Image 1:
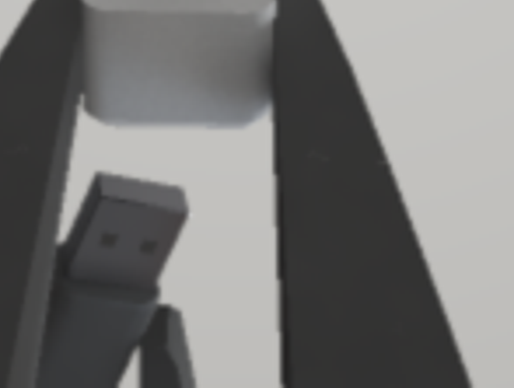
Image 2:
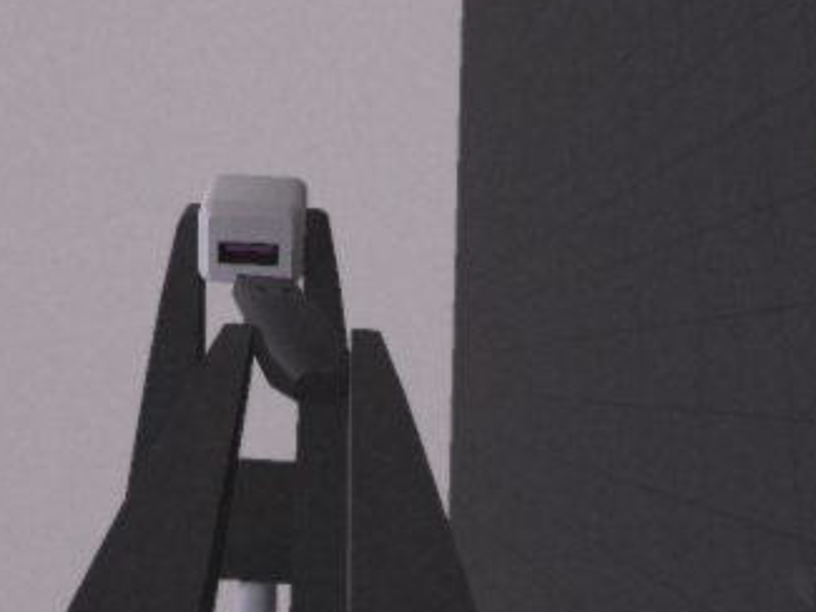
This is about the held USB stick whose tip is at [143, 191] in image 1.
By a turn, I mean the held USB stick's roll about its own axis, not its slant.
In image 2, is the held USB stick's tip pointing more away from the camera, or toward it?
away

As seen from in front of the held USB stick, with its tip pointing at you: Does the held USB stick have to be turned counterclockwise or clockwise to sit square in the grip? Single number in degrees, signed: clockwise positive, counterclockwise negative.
14
